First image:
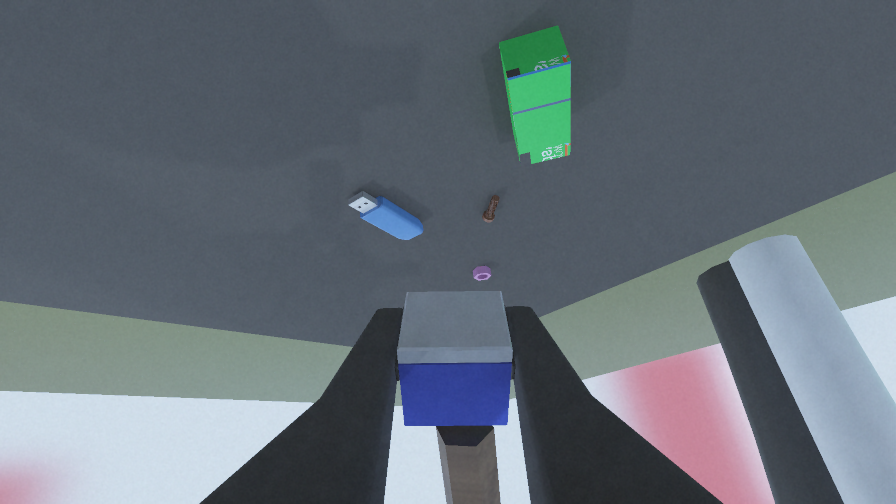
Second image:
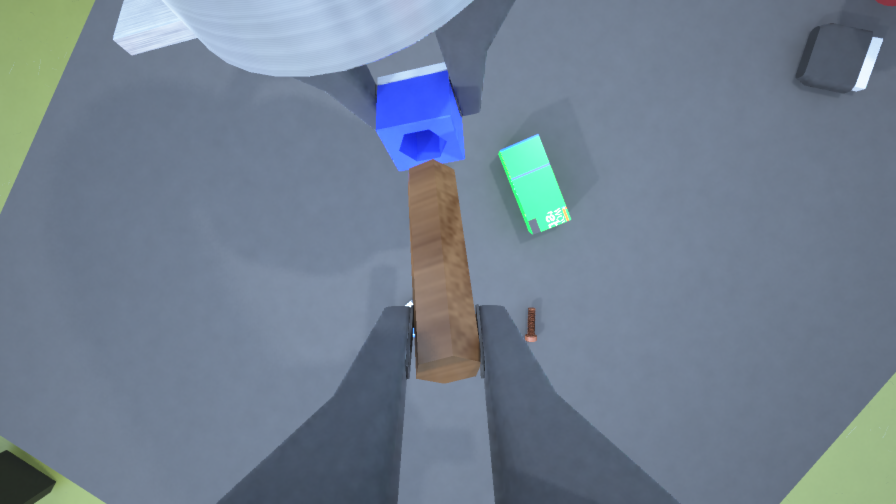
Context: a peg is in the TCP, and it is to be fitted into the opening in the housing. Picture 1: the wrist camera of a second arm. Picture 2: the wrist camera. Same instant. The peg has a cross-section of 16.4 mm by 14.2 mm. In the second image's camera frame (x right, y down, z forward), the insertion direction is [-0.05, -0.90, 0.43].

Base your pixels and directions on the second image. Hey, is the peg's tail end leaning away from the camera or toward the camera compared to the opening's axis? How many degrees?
Toward, 11°

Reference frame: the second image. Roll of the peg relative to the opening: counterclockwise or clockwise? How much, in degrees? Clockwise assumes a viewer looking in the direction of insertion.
Counterclockwise, 9°

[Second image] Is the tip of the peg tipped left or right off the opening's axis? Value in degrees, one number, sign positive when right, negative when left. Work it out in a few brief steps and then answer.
Tip at x=430, y=178
50 mm back along its center line: x=443, y=318
If it were straight, that would be at x=435, y=333
The difference has a component of 7.5 px right
At about 3.91 px/mm, that's 7.5 / 3.91 = 1.9 mm
Its tail end leans asin(1.9 / 50) = 2° that way, so its tip points left
So: -2

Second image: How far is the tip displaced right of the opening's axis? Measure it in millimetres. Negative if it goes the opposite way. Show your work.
Tip at x=430, y=178, opening at x=422, y=146
Gap along the axis ≈ 13.6 mm
Pushed straight in, it lands at x=429, y=144
Its miss has a component of 6.9 px right
Scale that way ≈ 3.01 px/mm
Offset = 6.9 / 3.01 = 2.3 mm
So: 2.3

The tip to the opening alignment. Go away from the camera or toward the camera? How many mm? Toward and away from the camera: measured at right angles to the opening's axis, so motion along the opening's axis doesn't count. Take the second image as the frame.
Away, 0.6 mm

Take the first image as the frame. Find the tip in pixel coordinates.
x=464, y=426

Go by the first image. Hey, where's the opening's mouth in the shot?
x=455, y=391

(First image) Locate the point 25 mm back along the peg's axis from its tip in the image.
x=472, y=496

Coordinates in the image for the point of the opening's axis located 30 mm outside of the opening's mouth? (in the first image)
x=456, y=464

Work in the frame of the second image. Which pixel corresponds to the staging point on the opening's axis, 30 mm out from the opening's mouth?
x=424, y=224

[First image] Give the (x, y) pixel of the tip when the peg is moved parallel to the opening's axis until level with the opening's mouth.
x=464, y=390
